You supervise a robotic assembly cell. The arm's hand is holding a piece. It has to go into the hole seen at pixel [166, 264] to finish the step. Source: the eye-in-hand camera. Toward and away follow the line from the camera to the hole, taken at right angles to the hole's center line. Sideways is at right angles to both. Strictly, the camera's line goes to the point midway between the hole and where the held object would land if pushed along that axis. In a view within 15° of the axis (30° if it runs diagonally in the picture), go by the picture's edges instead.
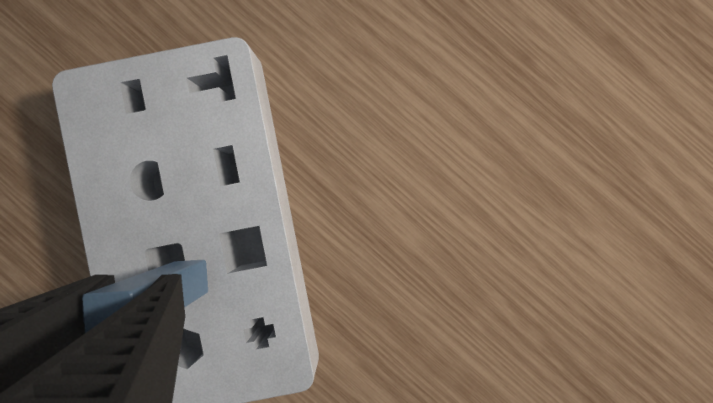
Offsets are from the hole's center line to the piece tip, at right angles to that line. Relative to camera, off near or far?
Near
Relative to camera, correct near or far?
Far
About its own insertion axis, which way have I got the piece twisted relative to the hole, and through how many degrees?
Clockwise, through 7.3 degrees.
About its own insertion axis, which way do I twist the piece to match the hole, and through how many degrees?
Counterclockwise, through 7.3 degrees.
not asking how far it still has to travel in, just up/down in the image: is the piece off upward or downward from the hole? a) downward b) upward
a
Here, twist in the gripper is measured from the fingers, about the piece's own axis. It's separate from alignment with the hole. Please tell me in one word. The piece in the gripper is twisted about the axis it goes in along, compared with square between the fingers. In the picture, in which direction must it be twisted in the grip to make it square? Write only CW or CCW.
CW
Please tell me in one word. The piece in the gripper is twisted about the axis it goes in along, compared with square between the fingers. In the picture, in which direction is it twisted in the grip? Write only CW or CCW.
CCW
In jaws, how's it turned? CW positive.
-3.3°
